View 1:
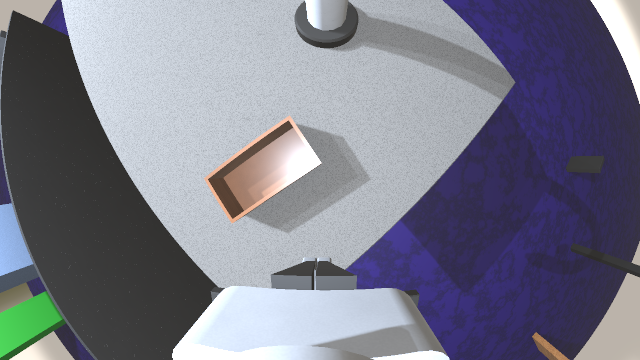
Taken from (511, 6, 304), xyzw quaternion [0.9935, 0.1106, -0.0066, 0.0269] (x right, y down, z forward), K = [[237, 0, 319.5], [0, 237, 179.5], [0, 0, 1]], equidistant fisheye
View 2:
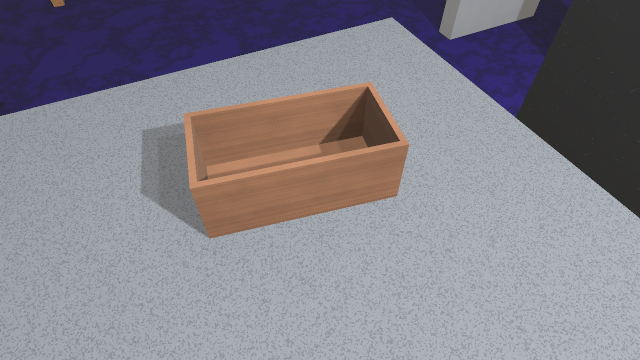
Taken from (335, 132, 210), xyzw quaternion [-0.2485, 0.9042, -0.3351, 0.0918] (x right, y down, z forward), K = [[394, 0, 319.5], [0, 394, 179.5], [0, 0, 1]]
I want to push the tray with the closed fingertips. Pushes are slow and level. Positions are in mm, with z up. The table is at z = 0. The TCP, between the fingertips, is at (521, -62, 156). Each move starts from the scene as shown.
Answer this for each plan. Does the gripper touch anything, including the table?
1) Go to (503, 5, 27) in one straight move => Yes.
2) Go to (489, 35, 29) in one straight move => Yes.
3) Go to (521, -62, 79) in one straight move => No.
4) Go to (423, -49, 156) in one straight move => No.
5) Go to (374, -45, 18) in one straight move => Yes.
